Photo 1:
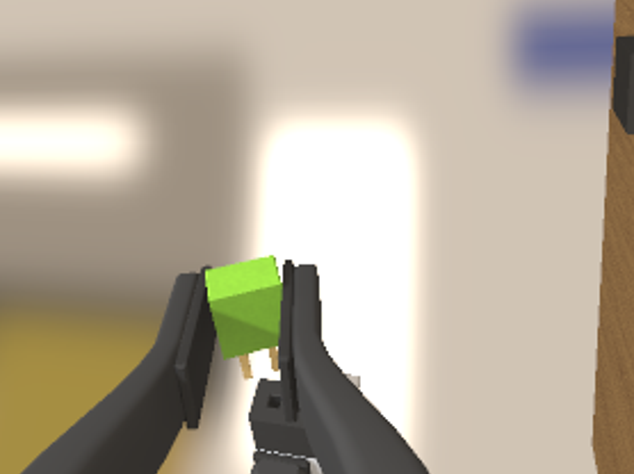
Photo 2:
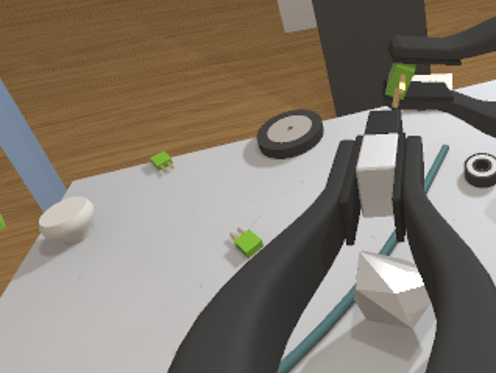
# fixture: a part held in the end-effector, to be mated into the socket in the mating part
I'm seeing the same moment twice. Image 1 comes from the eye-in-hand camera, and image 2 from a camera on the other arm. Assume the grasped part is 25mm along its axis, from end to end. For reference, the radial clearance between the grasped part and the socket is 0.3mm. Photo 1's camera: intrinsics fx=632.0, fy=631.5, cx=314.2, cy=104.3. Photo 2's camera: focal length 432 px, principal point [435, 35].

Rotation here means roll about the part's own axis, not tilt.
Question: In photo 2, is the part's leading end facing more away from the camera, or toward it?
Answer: toward
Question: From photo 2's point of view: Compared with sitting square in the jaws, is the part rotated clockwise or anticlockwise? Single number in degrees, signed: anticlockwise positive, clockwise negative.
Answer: -12
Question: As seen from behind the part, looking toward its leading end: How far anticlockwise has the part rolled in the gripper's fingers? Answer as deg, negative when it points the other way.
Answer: 12
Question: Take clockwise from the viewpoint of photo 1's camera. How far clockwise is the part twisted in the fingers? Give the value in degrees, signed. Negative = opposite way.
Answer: -12
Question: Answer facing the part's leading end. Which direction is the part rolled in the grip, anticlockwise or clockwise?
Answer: clockwise
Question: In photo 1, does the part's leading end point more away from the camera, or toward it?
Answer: away
